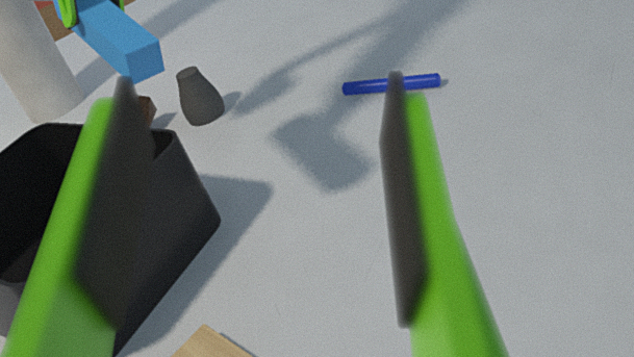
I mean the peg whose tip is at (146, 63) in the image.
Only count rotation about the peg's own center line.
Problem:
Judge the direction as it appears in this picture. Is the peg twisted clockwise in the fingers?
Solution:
no

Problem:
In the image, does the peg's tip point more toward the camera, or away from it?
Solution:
toward
